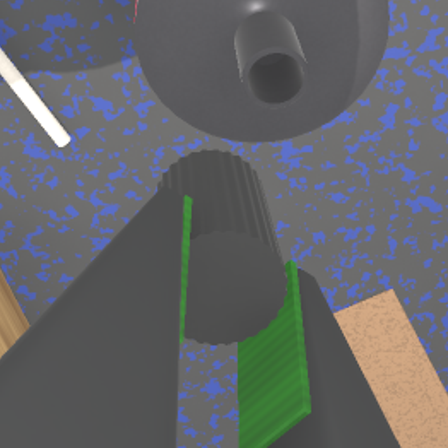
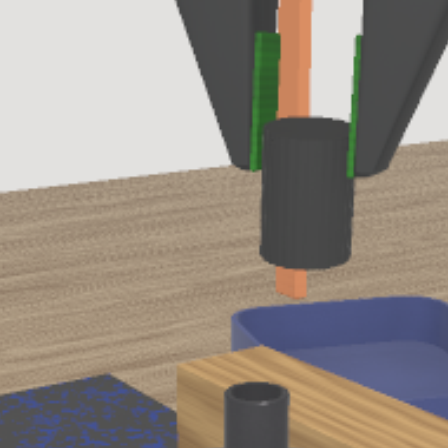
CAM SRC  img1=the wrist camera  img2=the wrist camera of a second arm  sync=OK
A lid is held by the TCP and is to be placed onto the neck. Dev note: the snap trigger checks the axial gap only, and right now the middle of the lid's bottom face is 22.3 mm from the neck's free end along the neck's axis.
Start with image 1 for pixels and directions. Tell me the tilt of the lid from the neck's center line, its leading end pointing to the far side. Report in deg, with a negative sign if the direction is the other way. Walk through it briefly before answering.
If it were straight, the lid would be seen about 35° from end-on
It's seen about 29° from end-on
Its rear end leans 35 - 29 = 6° to the near side, so its leading end points to the far side
Answer: +6
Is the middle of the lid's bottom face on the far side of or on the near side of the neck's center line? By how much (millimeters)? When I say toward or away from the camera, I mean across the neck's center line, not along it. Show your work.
Image 1: leading end at x=209, y=199, neck at x=275, y=78
Image 2: leading end at x=305, y=254, neck at x=256, y=392
Let g be the gap along the axis, d the offset away from image 1's camera, and s the offset to the right in image 1
s ≈ -13.9 mm
In image 1 it looks 15.1 mm out along the axis: 0.46 g + 0.88 d + 0.09 s = 15.1
In image 2 it looks 25.3 mm out along the axis: 0.94 g + 0.29 d - 0.16 s = 25.3
Solving: g = 22.4 mm, d = 6.9 mm
Answer: 6.9 mm to the far side
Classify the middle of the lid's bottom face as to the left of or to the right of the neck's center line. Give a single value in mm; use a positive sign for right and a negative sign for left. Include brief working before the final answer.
Leading end at x=209, y=199, neck at x=275, y=78
Gap along the axis ≈ 22.3 mm
Pushed straight on, it lands at x=203, y=126
Its miss has a component of 79.1 px left
Scale that way ≈ 5.7 px/mm
Offset = 79.1 / 5.7 = 13.9 mm
Answer: -13.9
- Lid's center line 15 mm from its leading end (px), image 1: x=217, y=253
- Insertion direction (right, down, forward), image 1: [-0.07, -0.40, 0.91]
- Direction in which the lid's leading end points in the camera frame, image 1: [-0.09, -0.30, 0.95]
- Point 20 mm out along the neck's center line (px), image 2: x=257, y=284
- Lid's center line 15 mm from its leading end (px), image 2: x=308, y=174
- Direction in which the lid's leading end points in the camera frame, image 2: [-0.01, 0.88, 0.48]
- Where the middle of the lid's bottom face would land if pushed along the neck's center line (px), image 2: x=302, y=369
